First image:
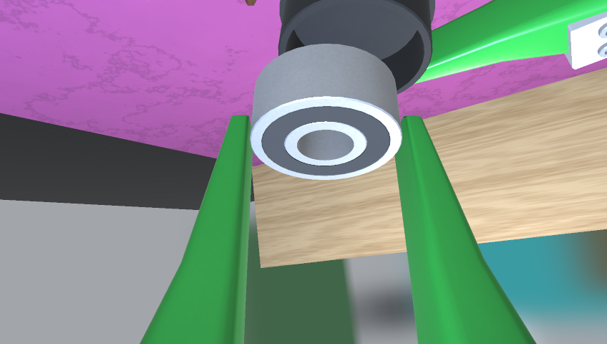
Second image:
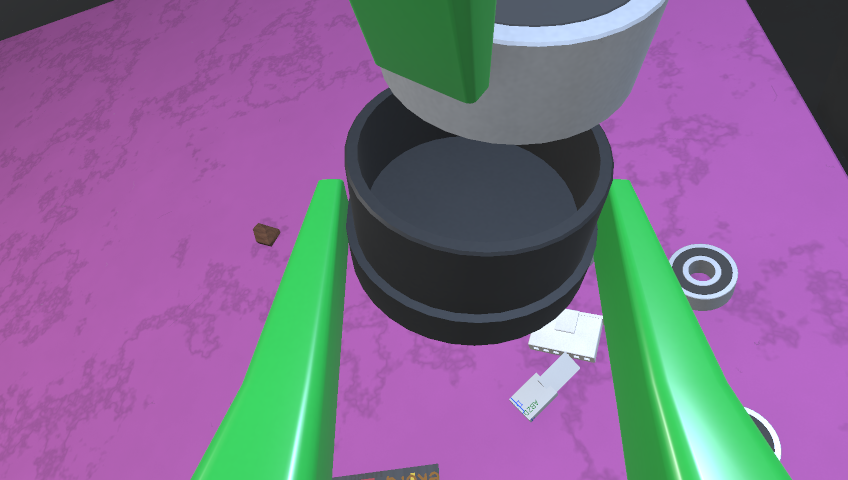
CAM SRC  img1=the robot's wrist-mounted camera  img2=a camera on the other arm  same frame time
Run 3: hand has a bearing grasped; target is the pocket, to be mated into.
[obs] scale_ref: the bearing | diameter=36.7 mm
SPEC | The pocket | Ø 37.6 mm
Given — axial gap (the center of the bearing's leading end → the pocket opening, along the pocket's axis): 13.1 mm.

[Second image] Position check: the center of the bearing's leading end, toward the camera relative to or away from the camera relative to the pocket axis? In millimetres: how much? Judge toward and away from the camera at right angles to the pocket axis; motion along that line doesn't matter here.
Away, 6.5 mm
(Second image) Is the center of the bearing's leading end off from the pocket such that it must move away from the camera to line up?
No
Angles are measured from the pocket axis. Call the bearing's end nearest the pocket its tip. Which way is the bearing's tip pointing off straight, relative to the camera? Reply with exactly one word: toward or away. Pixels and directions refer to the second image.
away
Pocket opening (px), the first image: [353, 59]
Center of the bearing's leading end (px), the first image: [324, 97]
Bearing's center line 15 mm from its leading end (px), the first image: [325, 145]
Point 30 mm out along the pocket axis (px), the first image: [348, 154]
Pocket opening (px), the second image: [477, 145]
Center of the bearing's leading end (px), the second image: [506, 48]
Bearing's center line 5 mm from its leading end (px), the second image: [510, 17]
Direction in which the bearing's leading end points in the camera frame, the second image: [0.01, 0.53, 0.85]
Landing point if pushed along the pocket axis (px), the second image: [496, 119]
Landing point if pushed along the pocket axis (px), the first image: [327, 58]
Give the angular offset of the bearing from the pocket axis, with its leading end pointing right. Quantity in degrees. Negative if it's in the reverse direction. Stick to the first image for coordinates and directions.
-4
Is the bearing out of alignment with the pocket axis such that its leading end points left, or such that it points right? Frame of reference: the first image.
Left
